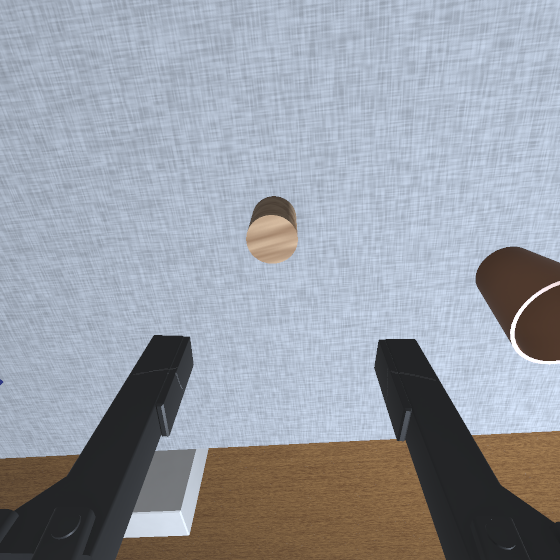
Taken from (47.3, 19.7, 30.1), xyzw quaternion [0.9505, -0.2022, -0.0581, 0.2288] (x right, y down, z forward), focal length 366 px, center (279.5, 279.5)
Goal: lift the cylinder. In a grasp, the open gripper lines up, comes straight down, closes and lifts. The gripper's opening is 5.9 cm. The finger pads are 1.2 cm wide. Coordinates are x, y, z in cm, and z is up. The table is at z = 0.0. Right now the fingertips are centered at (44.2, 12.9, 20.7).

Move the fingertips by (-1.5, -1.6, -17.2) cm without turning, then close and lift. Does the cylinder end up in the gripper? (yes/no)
yes

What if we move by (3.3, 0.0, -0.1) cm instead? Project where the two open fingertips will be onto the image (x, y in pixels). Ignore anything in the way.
(287, 313) and (480, 315)

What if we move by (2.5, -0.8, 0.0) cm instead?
(273, 343) and (460, 346)

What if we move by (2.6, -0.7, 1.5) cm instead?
(273, 373) and (485, 377)

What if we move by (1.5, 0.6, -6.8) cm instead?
(246, 239) and (372, 241)

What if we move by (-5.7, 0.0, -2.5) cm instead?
(88, 356) and (230, 358)

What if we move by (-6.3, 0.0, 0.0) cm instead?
(40, 406) and (205, 409)

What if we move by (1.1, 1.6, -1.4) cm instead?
(206, 277) and (384, 280)

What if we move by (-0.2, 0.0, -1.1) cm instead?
(194, 332) and (363, 335)
